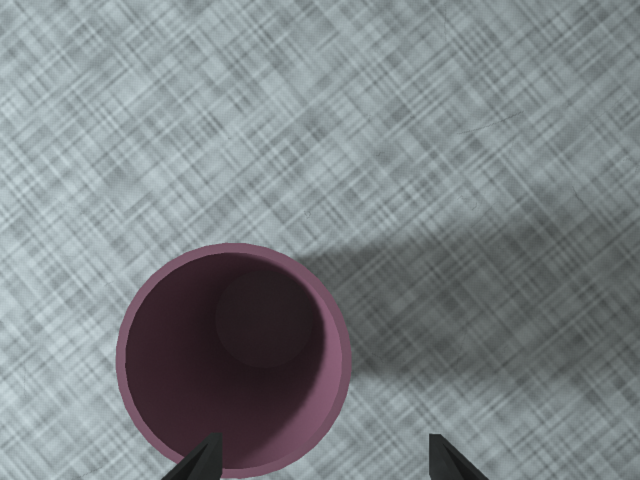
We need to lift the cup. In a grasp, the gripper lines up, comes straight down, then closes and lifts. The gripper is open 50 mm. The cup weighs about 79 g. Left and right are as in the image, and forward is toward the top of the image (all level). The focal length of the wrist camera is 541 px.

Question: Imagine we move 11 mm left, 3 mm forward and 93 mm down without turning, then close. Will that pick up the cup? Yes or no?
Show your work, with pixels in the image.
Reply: Open fingertips: (239, 355) and (359, 356)
Their height above the table: 70 mm
Way in: clear.
The fingers overlap it by 30 mm from their tips.
Width at the pads: 4 mm
Once gripped, the pads press on it head-on.
Weight: about 79 g
Center of mass: (253, 333), 39 mm horizontally from the middle of where it's gripped
The pads can hold that.
Answer: Yes

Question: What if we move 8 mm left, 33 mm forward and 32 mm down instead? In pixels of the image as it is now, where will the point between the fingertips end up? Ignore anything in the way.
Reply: (298, 301)

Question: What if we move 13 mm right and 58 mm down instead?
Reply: (362, 386)

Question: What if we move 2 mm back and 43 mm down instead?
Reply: (325, 405)

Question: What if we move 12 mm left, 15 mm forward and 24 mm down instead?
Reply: (283, 366)
